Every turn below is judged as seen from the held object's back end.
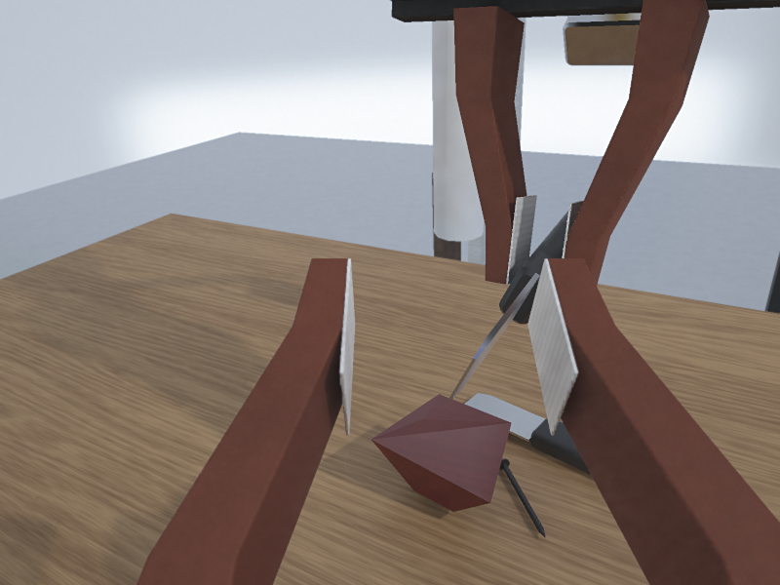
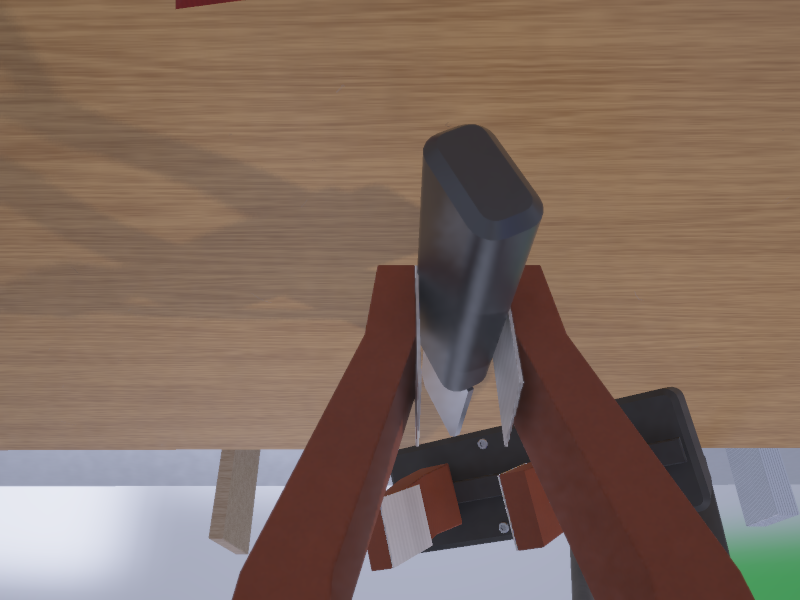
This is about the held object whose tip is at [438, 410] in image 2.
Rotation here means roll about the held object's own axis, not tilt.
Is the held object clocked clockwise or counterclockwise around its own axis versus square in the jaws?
counterclockwise
